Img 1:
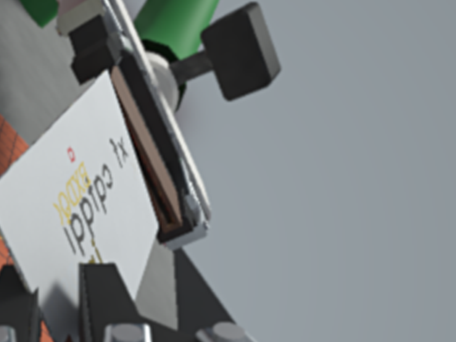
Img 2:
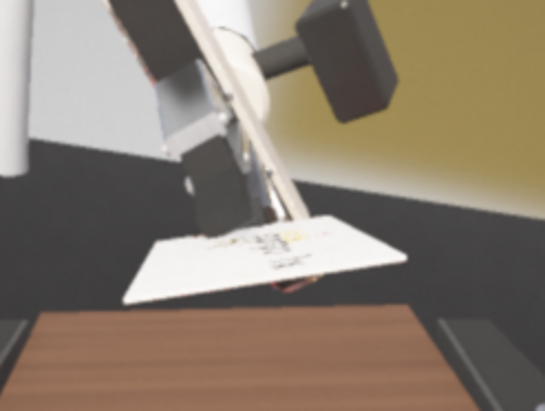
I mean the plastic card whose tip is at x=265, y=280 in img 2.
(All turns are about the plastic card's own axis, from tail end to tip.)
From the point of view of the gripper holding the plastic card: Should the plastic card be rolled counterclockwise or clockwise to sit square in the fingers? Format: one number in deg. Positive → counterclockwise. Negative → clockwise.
-22.3
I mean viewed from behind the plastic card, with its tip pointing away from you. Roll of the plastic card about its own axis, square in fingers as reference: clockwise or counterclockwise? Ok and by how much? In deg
22.3 degrees counterclockwise
